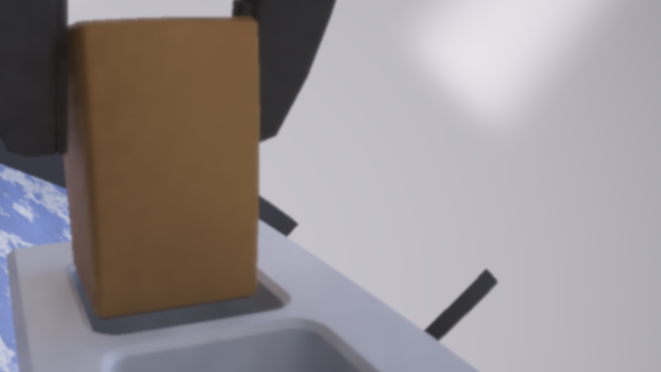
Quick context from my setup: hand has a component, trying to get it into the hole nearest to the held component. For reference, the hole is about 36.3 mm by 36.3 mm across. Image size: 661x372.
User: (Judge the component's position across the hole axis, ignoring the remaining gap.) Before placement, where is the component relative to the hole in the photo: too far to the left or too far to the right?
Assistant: It's too far to the left.
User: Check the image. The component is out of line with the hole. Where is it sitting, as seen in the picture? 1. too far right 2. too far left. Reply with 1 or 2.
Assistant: 2
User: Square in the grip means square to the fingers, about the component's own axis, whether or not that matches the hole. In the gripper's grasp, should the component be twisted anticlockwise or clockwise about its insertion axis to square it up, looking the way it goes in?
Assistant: Anticlockwise
